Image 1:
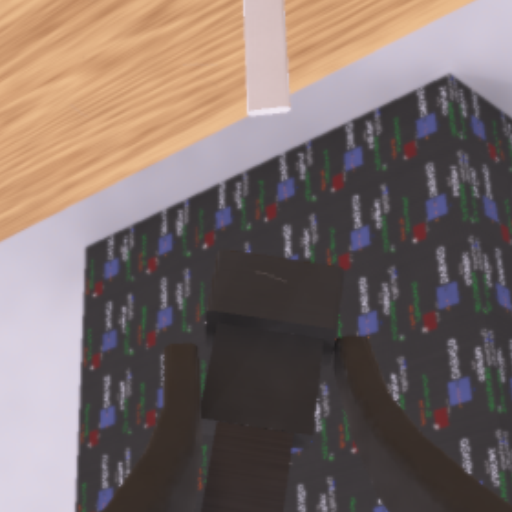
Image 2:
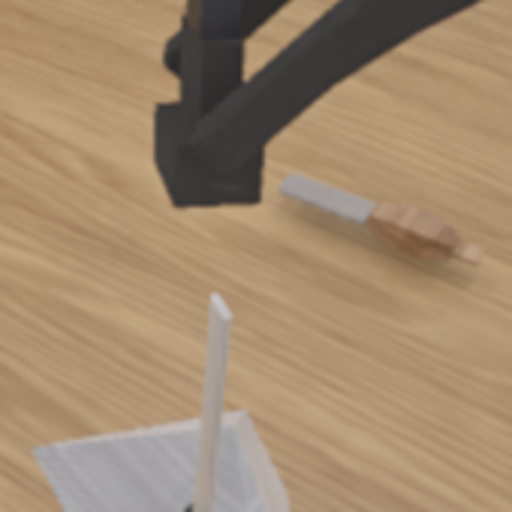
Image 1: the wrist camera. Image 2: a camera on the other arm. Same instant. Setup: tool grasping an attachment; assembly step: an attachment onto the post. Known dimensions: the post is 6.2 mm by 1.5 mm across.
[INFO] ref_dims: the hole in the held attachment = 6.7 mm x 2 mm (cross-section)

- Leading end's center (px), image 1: [279, 277]
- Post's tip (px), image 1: [268, 111]
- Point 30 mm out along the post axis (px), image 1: [278, 307]
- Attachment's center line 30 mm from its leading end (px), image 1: [244, 497]
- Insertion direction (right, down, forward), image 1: [-0.04, -0.86, 0.51]
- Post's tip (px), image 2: [221, 306]
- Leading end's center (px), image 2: [205, 182]
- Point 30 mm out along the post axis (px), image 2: [234, 141]
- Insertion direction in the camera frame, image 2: [0.00, 0.73, 0.69]
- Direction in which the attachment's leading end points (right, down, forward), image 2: [-0.01, 0.84, 0.54]
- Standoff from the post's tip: 24 mm
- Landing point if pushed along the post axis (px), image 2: [197, 311]
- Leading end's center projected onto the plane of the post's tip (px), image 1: [271, 125]

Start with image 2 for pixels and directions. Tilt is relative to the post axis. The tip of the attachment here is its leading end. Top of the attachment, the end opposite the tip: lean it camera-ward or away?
Camera-ward

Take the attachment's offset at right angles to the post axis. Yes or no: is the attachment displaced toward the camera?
Yes

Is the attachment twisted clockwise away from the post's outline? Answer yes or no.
Yes

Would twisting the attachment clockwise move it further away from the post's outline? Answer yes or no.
Yes

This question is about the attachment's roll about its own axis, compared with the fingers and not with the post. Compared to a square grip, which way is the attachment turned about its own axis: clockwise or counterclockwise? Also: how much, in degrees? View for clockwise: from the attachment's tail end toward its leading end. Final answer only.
0°

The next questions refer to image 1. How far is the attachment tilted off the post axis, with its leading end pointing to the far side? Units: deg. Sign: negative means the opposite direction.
3

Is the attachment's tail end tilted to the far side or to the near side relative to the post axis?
Near side
